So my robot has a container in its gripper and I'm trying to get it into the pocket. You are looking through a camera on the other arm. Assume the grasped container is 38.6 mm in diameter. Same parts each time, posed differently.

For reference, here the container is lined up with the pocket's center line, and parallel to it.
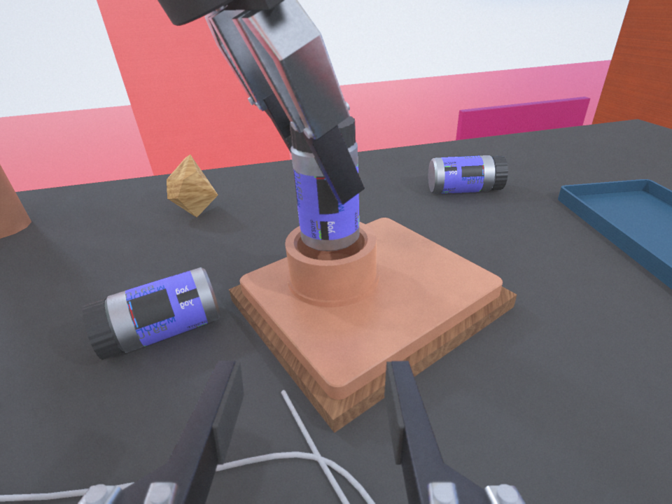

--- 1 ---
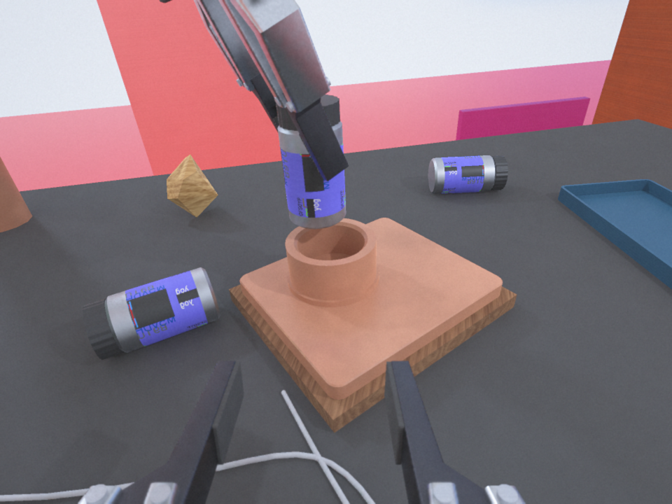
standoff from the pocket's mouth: 10.4 mm

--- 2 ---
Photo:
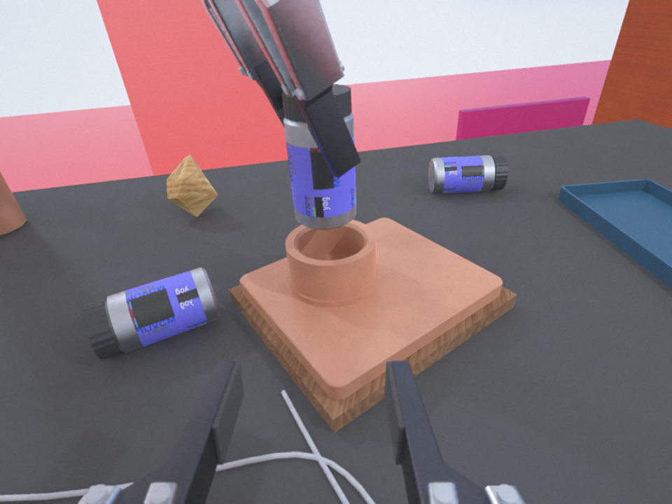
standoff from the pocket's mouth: 18.8 mm

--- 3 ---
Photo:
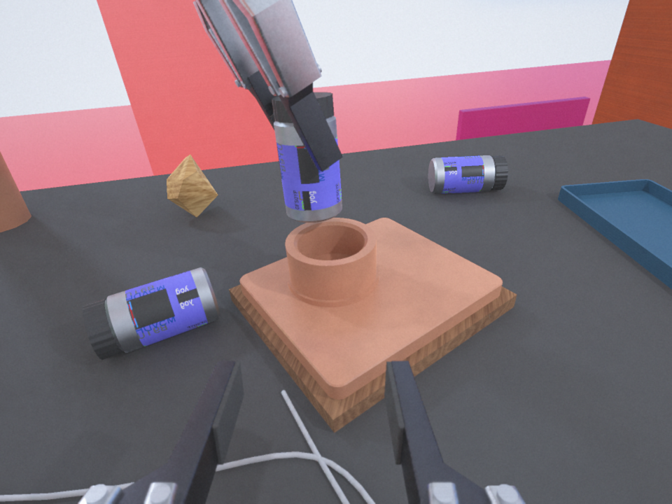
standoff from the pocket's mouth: 11.3 mm

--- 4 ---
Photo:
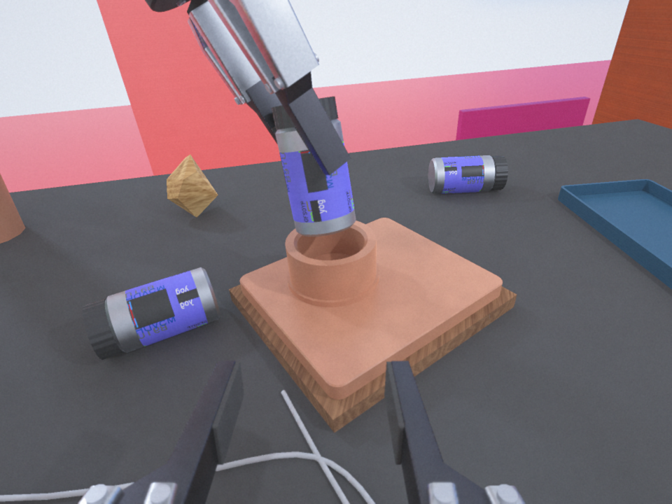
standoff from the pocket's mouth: 13.0 mm

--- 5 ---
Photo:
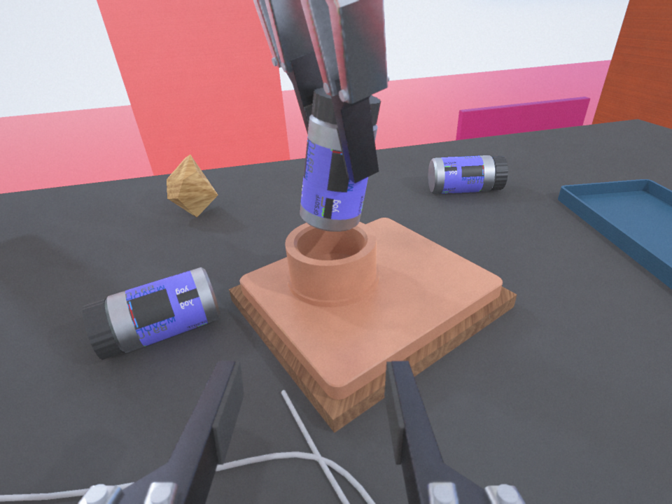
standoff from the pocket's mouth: 16.1 mm

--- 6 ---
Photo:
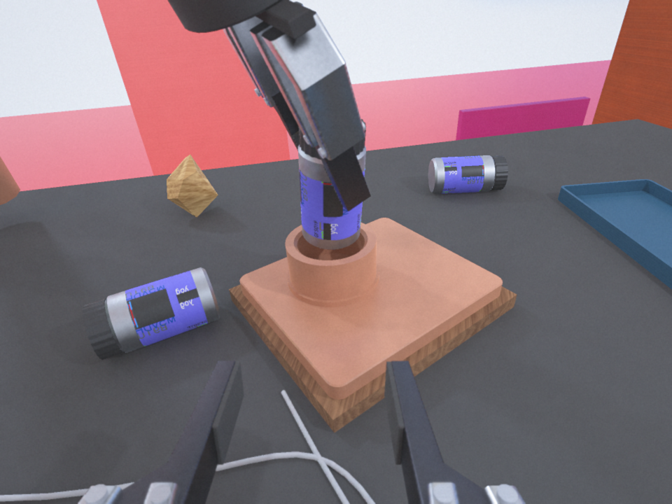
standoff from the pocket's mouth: 2.9 mm

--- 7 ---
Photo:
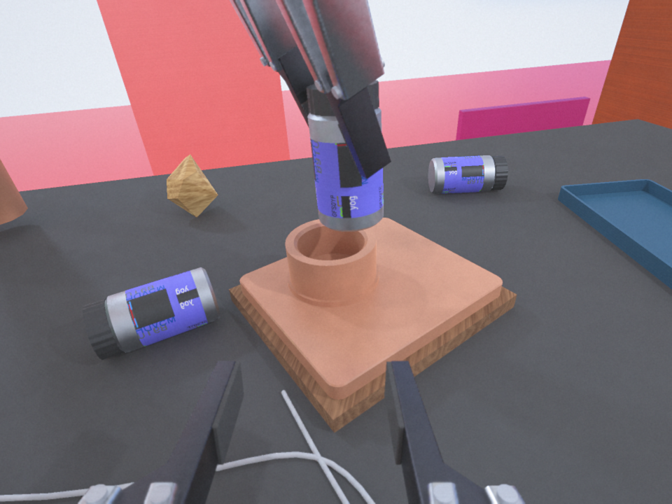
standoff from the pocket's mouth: 22.7 mm
